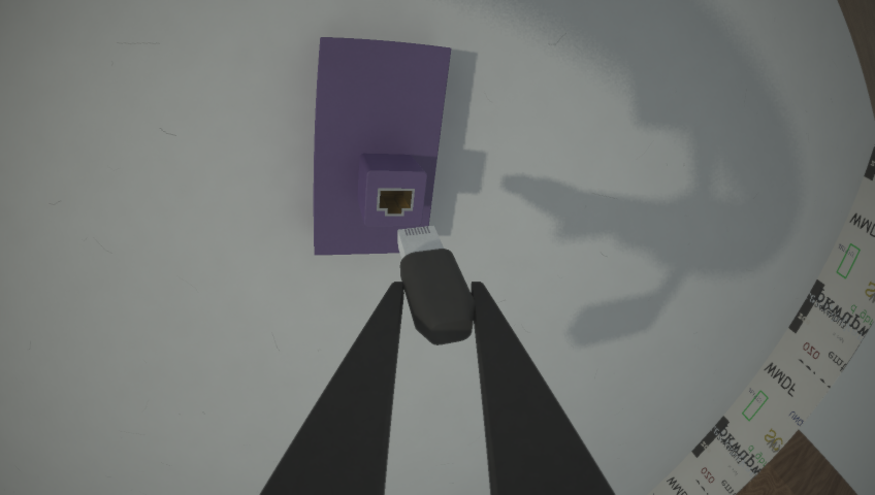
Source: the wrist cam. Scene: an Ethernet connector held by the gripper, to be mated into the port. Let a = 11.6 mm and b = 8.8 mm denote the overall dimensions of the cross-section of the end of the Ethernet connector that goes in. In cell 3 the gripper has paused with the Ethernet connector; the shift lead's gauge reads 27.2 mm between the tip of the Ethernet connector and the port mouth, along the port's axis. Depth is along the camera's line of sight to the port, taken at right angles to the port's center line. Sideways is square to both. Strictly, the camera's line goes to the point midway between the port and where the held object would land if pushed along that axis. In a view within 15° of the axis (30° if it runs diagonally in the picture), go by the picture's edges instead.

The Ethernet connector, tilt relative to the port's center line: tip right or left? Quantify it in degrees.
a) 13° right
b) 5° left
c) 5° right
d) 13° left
c
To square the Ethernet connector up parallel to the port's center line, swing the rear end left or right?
right
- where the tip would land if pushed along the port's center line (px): [398, 204]
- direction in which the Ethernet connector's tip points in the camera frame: [-0.25, -0.60, 0.76]
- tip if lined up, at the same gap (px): [412, 230]
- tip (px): [415, 235]
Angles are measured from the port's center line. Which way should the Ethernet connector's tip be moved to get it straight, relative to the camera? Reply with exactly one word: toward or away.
away
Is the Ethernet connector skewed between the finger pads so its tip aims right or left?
left
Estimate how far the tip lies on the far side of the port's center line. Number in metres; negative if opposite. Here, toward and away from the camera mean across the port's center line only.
0.002
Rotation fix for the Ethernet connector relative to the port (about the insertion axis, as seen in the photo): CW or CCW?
CW
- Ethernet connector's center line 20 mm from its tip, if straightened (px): [432, 267]
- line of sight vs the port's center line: 24°
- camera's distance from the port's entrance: 15.1 cm
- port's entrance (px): [395, 199]
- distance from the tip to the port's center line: 0.002 m
